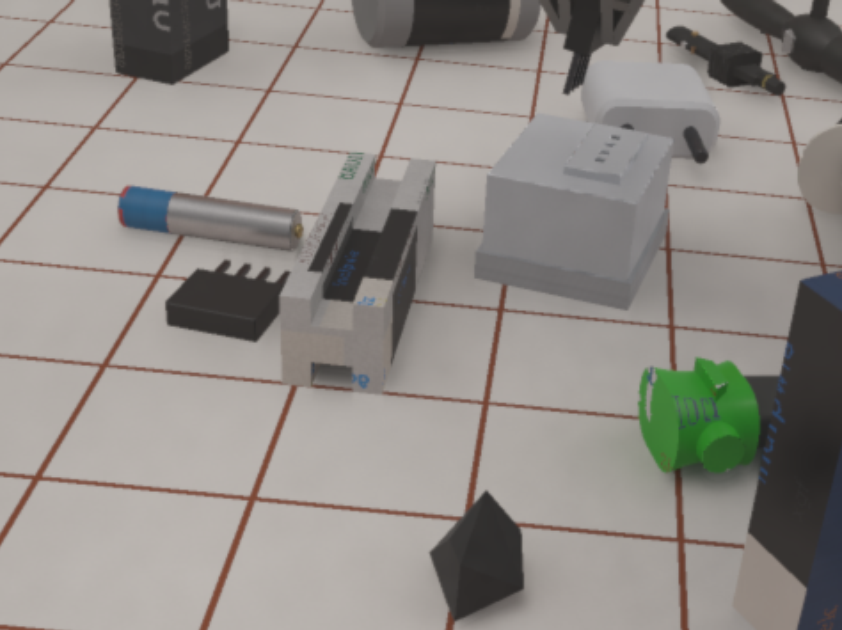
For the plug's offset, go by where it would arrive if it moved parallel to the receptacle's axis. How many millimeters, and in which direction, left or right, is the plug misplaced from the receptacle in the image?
9.7 mm, left
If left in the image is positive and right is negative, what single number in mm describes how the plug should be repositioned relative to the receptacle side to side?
-9.7 mm
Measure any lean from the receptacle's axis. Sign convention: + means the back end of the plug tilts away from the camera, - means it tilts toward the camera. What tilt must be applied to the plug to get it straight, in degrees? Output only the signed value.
-9
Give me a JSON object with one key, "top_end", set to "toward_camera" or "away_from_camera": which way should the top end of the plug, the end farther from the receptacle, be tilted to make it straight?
{"top_end": "toward_camera"}
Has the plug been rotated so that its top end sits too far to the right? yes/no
yes
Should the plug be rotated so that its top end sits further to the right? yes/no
no
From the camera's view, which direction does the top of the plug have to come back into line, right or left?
Left
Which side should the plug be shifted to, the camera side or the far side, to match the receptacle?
The far side, 7.6 mm.
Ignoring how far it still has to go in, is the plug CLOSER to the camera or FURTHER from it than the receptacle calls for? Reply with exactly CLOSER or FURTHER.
CLOSER
